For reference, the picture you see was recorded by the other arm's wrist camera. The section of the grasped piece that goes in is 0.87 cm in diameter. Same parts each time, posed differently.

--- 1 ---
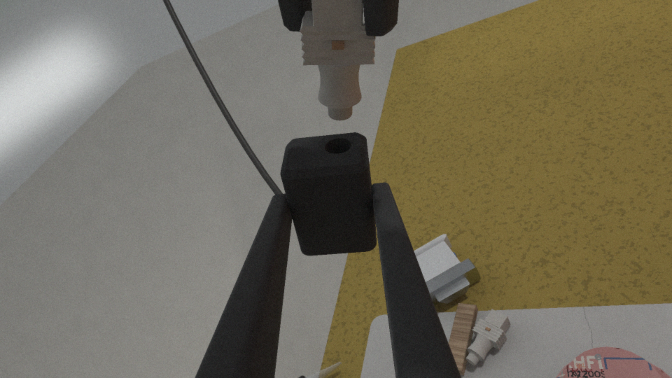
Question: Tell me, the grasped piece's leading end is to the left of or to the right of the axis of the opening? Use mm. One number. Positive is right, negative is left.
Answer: 2.4
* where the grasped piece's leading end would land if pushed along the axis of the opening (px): (344, 141)
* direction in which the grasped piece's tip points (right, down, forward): [0.02, 0.73, 0.68]

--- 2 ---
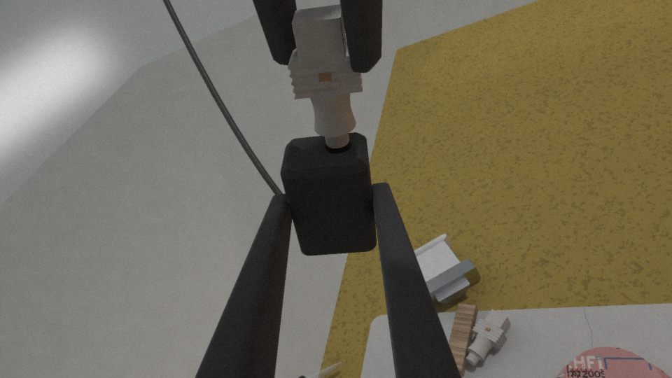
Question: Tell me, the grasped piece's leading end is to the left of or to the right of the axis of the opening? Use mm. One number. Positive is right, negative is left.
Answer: 0.0
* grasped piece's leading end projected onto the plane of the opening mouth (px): (338, 145)
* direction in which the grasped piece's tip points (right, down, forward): [0.14, 0.77, 0.63]

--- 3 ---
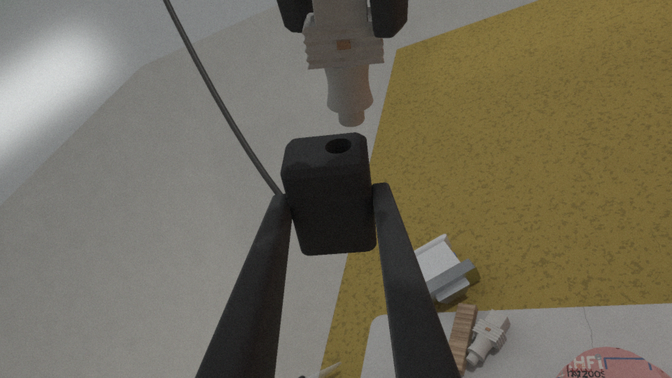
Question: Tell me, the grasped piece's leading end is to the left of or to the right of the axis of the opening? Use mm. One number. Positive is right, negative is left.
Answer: 5.9
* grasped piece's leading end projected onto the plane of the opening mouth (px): (356, 156)
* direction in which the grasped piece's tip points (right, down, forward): [0.10, 0.76, 0.64]

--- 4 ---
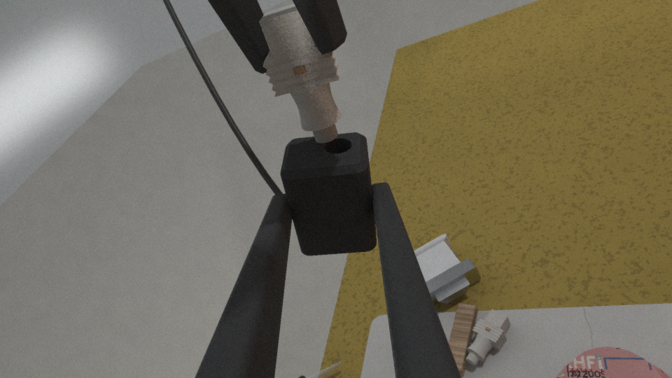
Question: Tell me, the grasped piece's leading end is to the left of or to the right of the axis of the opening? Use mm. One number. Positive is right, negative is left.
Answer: -3.6
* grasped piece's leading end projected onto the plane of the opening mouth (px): (328, 143)
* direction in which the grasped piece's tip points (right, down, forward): [0.28, 0.80, 0.54]

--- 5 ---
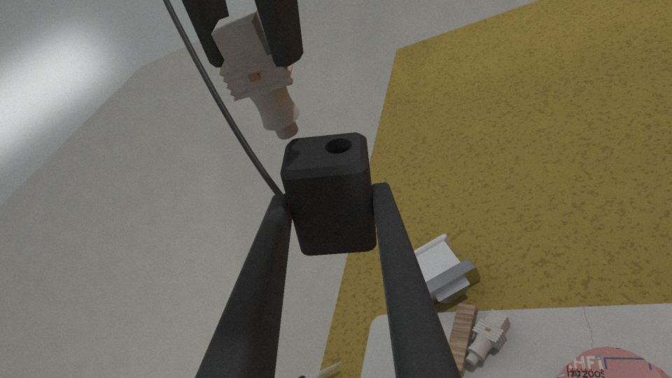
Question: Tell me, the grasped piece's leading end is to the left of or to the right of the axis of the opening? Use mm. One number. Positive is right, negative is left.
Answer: -17.7
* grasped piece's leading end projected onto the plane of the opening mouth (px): (288, 134)
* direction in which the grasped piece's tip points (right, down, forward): [0.31, 0.71, 0.63]

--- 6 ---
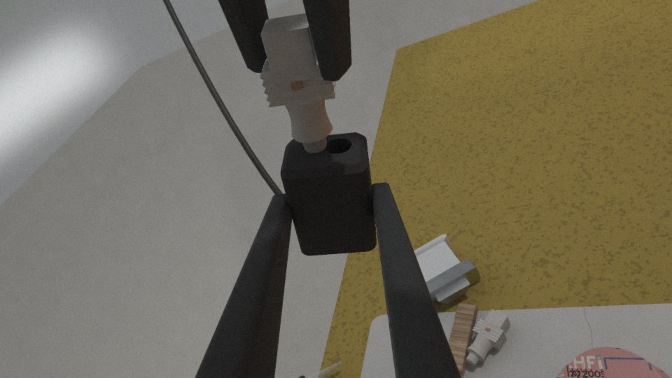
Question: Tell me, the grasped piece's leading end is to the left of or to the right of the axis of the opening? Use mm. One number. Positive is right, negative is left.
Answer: -8.3
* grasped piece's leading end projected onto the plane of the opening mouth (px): (315, 147)
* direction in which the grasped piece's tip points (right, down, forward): [0.16, 0.75, 0.65]

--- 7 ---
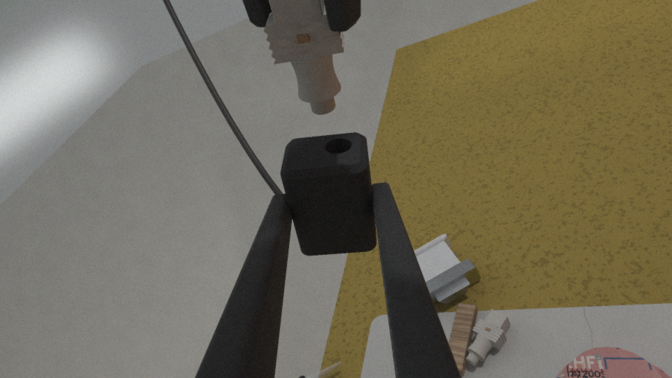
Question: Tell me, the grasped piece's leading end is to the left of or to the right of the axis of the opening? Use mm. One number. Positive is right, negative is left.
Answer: -2.9
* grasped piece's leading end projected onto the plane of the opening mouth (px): (329, 141)
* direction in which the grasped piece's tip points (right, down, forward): [0.19, 0.73, 0.66]

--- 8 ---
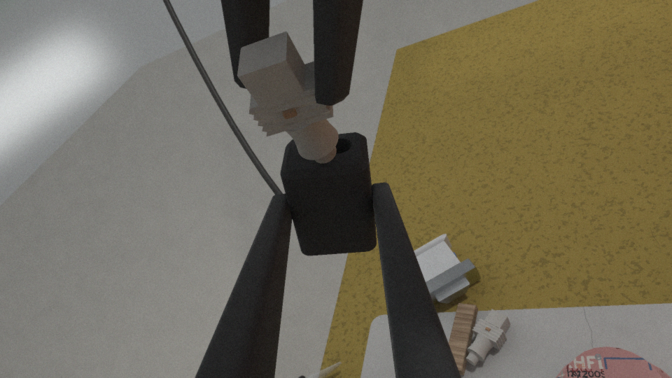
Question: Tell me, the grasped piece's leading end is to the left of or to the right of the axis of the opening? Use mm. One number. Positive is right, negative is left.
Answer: -5.1
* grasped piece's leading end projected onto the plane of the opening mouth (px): (326, 159)
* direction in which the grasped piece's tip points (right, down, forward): [0.35, 0.53, 0.77]
